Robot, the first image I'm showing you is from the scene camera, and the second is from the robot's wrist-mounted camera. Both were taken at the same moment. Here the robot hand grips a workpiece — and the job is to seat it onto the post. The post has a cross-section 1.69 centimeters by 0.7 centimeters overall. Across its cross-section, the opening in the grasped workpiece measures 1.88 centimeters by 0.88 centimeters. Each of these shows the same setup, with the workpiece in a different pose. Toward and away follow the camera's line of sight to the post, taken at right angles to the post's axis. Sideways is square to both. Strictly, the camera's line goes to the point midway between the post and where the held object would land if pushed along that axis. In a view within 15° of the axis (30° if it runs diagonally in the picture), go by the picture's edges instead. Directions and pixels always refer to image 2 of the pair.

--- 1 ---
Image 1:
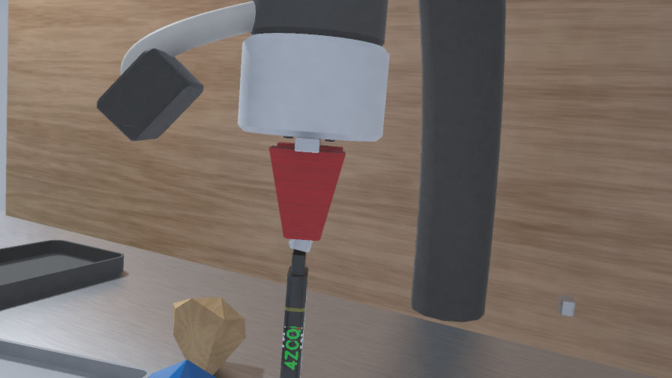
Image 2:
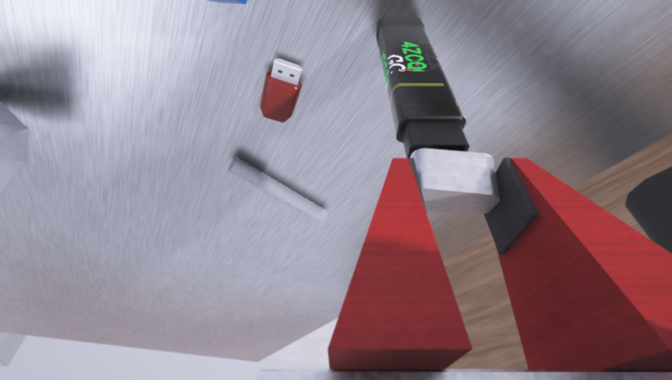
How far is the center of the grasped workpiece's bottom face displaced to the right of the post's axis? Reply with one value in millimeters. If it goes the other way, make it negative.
2.0
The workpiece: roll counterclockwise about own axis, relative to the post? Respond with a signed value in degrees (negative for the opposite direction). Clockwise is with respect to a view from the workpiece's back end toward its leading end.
0.0

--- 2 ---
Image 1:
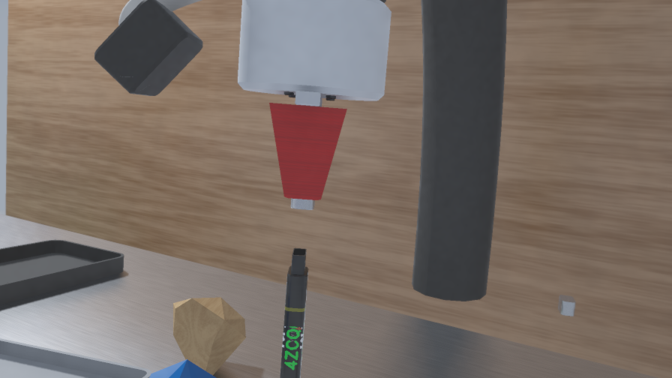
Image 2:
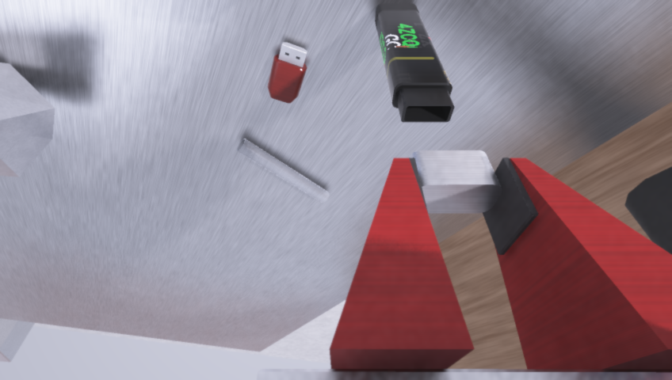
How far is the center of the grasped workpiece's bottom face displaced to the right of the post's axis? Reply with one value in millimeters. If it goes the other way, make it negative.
0.0
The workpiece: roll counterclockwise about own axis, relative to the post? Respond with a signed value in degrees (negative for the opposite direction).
0.0

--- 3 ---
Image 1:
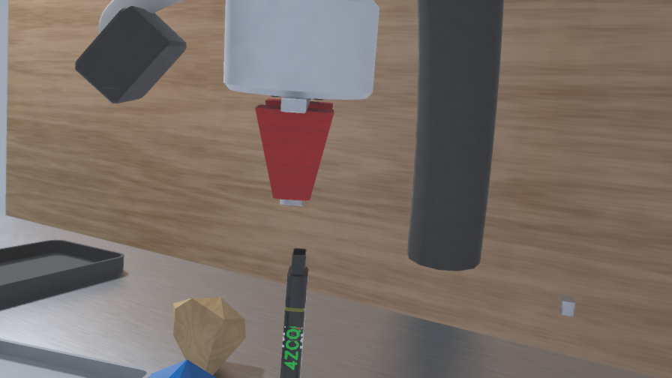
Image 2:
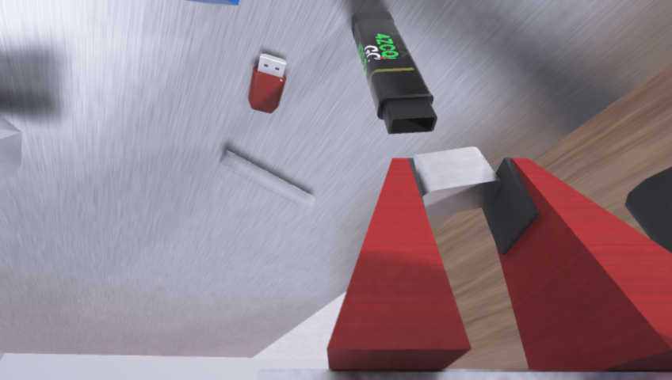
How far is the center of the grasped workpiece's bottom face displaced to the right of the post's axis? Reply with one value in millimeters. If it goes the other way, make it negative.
2.7
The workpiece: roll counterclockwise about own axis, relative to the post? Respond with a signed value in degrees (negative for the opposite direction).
0.3
